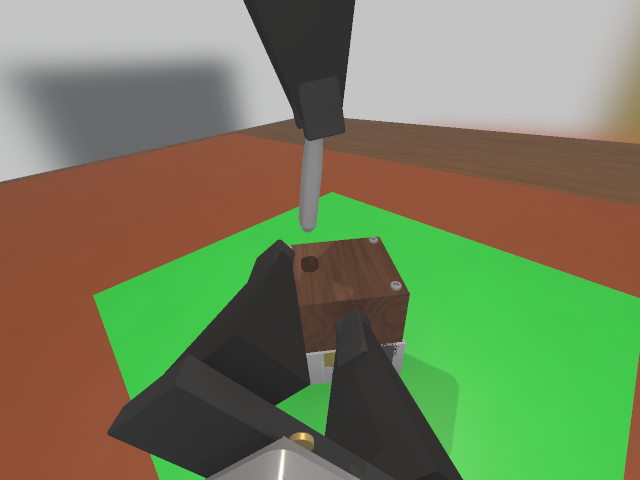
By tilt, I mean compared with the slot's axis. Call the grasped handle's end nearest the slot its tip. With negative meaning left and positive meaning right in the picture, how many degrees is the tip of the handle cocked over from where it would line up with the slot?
-8.7°

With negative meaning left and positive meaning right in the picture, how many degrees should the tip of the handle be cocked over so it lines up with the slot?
8.7°

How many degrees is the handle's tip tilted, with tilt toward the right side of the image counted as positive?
-8.7°
